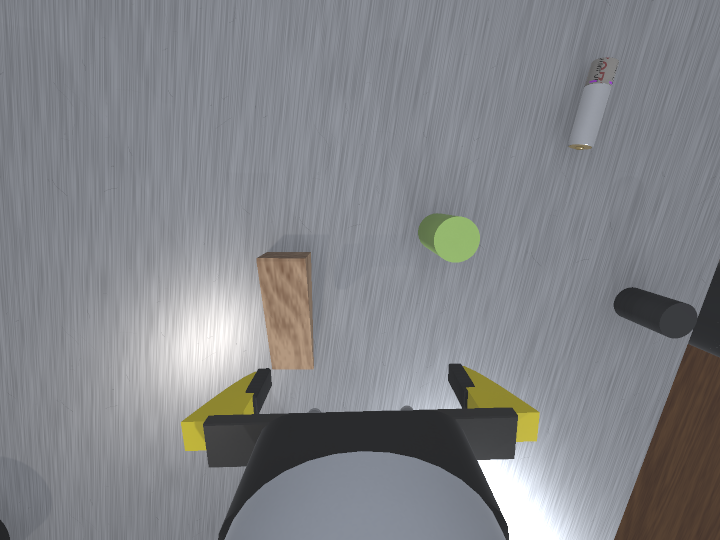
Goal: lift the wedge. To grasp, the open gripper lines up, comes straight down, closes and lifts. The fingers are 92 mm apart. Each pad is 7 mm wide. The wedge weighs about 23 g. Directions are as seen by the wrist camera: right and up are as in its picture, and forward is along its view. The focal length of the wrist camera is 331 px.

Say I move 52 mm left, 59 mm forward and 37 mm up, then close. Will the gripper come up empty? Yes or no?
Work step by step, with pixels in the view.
Open fingertips: (220, 296) and (352, 293)
Their height above the table: 6 mm
Way in: clear.
The fingers overlap it by 14 mm from their tips.
Width at the pads: 30 mm
Once gripped, the pads press on it head-on.
Weight: about 23 g
Center of mass: (288, 300), 3 mm horizontally from the middle of where it's gripped
The pads can hold that.
Answer: No
